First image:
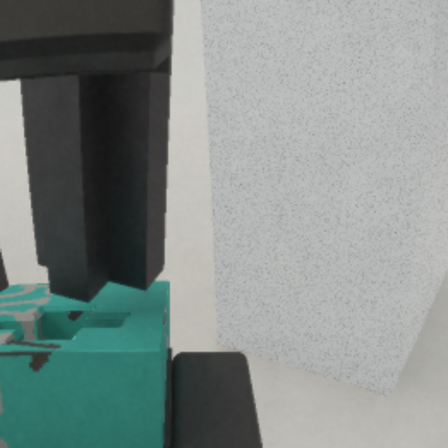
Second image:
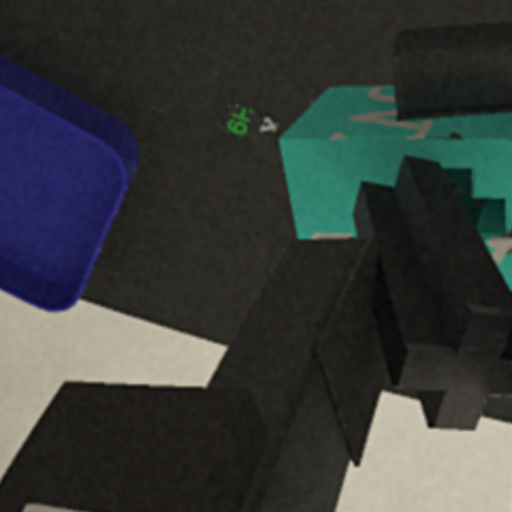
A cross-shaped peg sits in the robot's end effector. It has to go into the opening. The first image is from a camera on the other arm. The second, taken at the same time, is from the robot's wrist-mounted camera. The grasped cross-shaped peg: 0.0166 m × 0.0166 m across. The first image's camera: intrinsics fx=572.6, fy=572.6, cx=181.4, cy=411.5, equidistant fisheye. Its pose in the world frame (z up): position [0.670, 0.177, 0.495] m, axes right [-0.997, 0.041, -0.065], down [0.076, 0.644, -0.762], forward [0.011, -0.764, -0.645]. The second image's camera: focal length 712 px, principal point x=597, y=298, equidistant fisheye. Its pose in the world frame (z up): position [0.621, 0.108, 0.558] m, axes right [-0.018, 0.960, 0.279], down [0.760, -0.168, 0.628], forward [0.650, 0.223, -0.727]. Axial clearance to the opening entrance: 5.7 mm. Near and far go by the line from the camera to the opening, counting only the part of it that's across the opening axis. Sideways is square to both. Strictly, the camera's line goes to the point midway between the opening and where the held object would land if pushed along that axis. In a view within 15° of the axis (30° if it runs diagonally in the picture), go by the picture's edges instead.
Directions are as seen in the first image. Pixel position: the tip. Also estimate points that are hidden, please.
x=100, y=269
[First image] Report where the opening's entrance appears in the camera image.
x=55, y=320
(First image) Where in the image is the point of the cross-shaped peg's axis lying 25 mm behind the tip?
x=94, y=90
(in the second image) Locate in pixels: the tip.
x=406, y=205
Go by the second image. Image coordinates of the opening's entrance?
x=452, y=217
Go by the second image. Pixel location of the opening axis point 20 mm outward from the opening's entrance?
x=427, y=286
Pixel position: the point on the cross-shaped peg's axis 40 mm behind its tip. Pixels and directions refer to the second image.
x=464, y=354
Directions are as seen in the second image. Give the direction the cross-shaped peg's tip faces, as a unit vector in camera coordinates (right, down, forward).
[-0.38, -0.52, 0.76]
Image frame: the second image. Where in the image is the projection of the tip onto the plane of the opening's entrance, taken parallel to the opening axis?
x=415, y=188
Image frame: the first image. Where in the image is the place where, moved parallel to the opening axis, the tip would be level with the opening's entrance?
x=101, y=309
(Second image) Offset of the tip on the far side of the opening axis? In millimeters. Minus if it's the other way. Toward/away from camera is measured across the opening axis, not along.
-2.2
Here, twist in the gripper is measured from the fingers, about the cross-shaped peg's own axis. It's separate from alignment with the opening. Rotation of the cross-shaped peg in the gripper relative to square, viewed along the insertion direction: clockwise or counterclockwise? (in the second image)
Clockwise
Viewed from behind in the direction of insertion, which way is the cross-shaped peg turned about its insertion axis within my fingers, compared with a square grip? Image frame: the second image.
Clockwise
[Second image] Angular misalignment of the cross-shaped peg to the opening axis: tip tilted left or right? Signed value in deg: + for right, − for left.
-20
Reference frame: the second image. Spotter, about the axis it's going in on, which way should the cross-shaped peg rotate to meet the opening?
Counterclockwise
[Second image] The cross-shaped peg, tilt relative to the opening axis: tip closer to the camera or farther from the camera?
Farther
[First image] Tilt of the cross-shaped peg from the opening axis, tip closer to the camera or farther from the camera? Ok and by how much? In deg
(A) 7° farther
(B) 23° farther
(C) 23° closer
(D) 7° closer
B
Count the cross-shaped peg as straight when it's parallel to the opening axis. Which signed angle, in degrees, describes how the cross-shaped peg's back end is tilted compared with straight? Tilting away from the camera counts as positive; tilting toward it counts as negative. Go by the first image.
-23°
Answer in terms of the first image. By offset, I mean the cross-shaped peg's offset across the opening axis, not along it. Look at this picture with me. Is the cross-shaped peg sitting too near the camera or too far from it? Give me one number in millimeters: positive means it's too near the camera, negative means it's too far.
-5.0 mm
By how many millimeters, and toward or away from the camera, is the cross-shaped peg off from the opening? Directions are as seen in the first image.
5.0 mm away from the camera.
